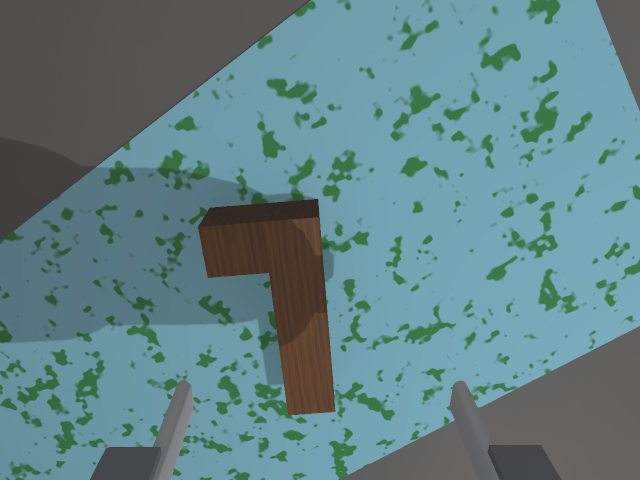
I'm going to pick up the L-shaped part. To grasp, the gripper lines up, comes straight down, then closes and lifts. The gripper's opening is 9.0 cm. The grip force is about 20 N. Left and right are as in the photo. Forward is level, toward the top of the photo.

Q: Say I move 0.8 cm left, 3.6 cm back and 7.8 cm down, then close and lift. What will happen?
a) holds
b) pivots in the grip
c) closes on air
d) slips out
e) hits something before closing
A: a

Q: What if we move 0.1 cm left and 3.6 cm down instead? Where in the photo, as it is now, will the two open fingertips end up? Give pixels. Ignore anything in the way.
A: (210, 336) and (425, 336)

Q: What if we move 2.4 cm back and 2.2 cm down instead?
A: (211, 404) and (429, 404)

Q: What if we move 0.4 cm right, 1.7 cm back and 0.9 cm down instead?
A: (212, 415) and (449, 415)

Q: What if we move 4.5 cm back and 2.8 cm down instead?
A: (218, 431) and (421, 430)
